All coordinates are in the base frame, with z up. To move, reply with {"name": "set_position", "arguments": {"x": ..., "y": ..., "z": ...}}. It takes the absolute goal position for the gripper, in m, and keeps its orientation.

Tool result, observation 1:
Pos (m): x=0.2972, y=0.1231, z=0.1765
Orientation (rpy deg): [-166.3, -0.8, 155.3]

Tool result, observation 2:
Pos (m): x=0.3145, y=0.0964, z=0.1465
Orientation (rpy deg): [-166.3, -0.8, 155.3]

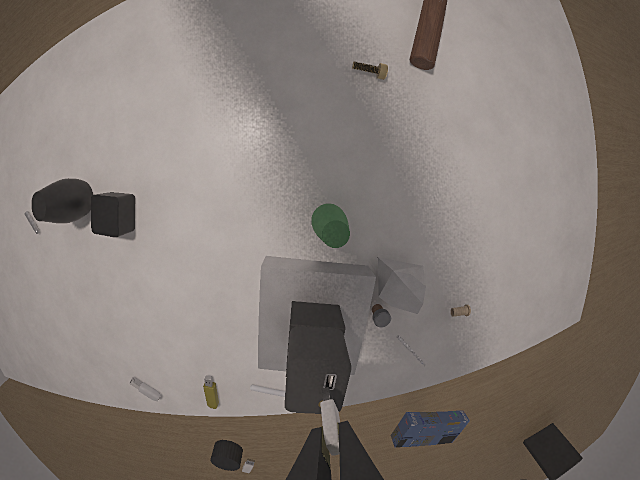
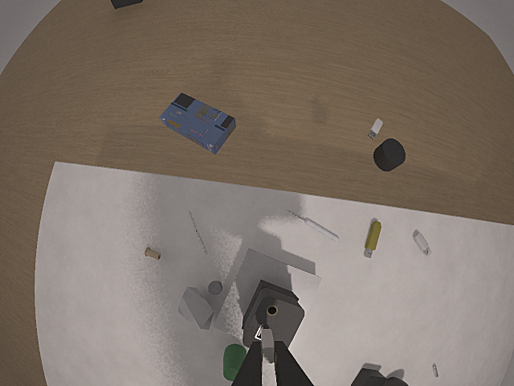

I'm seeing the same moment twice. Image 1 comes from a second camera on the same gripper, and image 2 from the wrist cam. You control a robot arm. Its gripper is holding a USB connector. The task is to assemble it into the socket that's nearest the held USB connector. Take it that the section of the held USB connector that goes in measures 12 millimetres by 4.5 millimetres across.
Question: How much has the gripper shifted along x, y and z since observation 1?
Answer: x=0.0173, y=-0.0267, z=-0.0300
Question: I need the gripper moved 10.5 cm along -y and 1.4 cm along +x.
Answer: {"name": "set_position", "arguments": {"x": 0.3285, "y": -0.0086, "z": 0.1465}}
